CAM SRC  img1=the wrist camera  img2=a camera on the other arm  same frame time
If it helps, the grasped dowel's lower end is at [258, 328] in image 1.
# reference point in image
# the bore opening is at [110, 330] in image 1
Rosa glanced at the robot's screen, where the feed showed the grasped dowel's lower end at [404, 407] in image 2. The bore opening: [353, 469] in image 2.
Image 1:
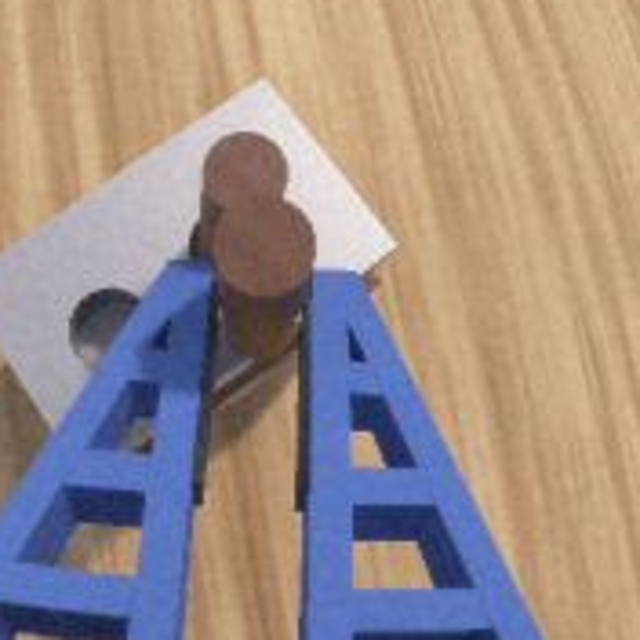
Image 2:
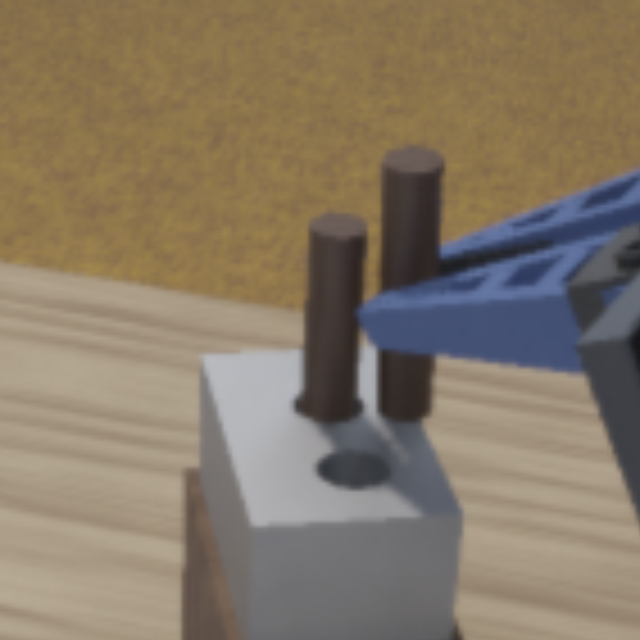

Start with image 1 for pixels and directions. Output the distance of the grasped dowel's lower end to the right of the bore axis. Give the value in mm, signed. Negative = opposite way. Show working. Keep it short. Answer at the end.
Tip at [258, 328], bore at [110, 330]
Gap along the axis ≈ 1.1 mm
Pushed straight in, it lands at [258, 329]
Its miss has a component of 147.5 px to the right
Scale that way ≈ 8.24 px/mm
Offset = 147.5 / 8.24 = 17.9 mm
Answer: +17.9
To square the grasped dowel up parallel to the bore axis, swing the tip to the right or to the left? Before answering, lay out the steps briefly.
Tip at [258, 328]
30 mm back along its center line: [262, 271]
If it were straight, that would be at [287, 275]
The difference has a component of 24.2 px to the left
At about 11.41 px/mm, that's 24.2 / 11.41 = 2.1 mm
Its upper end leans asin(2.1 / 30) = 4° that way, so its tip points to the right
Answer: left
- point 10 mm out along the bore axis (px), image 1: [103, 316]
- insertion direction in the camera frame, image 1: [-0.08, 0.32, 0.94]
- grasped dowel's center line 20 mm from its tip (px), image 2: [408, 284]
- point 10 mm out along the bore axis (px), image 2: [357, 405]
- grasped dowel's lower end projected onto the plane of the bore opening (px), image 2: [403, 413]
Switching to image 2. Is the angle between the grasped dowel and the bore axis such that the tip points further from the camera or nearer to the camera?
further
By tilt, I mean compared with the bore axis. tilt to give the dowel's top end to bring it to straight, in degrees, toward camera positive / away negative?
-4°
